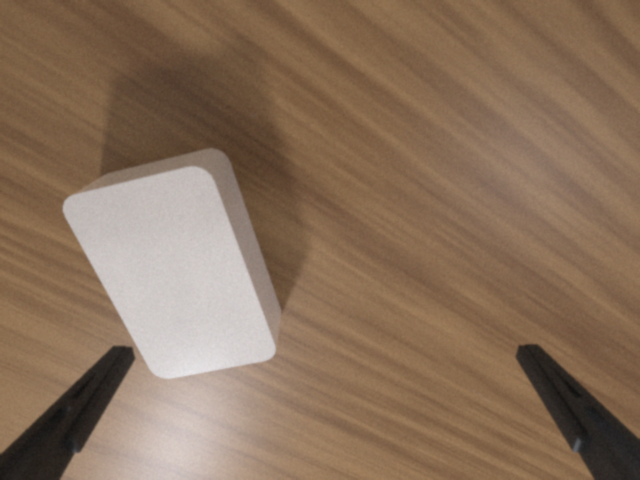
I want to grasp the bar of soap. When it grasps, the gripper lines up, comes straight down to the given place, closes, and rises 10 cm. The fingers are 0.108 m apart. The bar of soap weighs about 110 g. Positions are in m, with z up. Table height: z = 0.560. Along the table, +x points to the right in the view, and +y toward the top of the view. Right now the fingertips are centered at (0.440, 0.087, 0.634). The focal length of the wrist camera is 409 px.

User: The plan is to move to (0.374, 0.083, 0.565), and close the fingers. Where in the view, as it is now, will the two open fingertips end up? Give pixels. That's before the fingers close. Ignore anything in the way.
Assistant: (50, 251) and (296, 249)

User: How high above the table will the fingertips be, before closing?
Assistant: 0.005 m

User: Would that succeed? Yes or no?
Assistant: Yes

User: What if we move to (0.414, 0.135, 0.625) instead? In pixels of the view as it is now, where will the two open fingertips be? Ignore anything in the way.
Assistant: (9, 180) and (438, 176)

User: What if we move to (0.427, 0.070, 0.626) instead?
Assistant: (112, 376) and (452, 375)

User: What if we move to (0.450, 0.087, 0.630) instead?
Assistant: (172, 344) and (544, 342)

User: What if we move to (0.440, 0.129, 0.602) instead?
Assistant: (149, 175) and (501, 173)

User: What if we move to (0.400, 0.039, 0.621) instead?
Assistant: (66, 431) and (363, 430)
